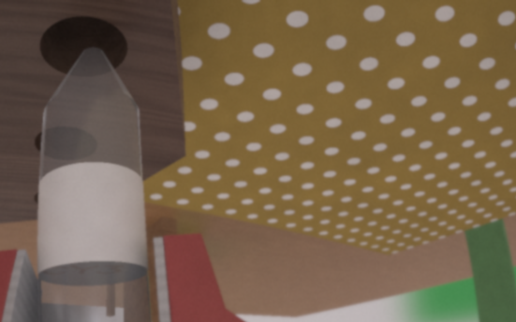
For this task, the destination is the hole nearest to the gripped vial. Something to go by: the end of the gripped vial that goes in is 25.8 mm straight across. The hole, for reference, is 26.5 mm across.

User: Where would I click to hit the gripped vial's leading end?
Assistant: (92, 54)
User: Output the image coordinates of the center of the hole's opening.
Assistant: (83, 48)
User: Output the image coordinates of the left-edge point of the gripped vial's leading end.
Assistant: (82, 54)
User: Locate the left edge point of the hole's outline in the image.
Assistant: (39, 45)
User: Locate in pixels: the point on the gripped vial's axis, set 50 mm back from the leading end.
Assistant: (91, 205)
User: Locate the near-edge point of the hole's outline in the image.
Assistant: (88, 16)
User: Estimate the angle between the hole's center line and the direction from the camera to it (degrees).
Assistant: 44°
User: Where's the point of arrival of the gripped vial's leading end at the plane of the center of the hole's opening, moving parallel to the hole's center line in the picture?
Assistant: (93, 50)
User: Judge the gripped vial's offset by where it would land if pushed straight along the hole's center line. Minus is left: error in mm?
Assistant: 3.1 mm
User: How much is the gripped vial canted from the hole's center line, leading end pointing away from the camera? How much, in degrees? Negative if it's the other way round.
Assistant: -1
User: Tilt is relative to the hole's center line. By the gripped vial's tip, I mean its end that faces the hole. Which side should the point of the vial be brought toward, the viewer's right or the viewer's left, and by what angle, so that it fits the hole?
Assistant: The viewer's right, 4°
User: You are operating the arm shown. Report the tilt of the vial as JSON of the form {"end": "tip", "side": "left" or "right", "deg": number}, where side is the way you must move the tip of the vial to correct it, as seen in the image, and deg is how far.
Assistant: {"end": "tip", "side": "right", "deg": 4}
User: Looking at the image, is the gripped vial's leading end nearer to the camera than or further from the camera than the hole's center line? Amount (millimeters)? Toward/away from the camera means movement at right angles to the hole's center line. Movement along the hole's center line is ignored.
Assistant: Further, 0.6 mm
